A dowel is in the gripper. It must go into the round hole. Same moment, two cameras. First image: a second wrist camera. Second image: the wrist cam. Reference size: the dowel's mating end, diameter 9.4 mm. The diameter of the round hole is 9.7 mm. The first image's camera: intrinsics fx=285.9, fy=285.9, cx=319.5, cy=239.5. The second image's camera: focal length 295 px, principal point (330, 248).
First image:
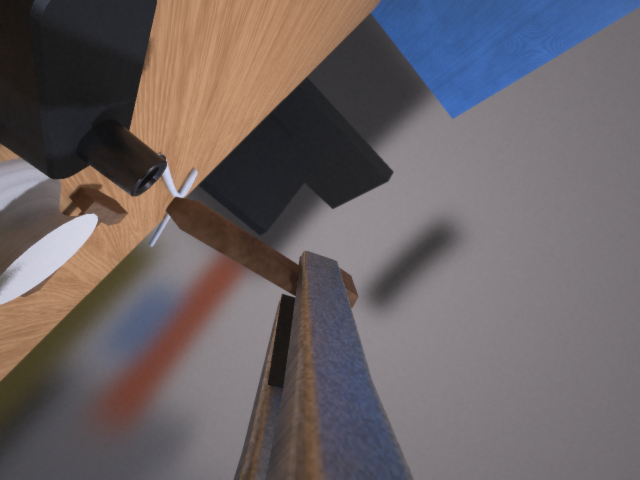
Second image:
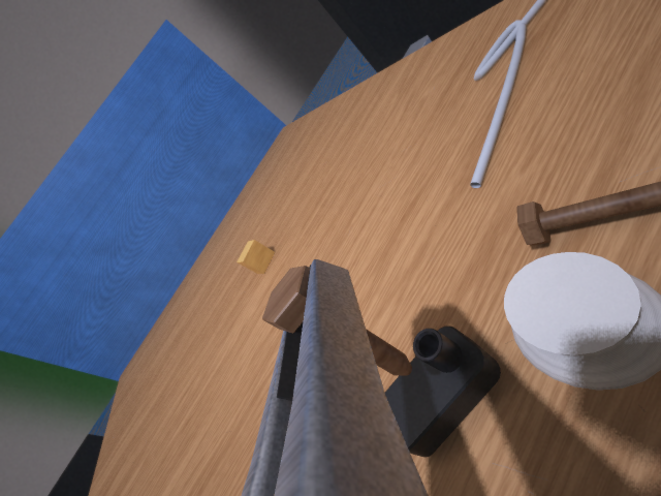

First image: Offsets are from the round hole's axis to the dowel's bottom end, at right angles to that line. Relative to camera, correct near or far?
Far
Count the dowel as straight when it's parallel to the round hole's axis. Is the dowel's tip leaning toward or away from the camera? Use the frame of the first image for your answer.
It's leaning toward the camera.
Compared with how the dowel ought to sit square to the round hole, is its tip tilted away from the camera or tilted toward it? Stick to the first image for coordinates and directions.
Toward it
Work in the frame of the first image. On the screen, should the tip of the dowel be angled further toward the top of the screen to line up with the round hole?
Yes
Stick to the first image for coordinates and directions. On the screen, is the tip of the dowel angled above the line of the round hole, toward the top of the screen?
No
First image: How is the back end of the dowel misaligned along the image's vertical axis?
Tilted up
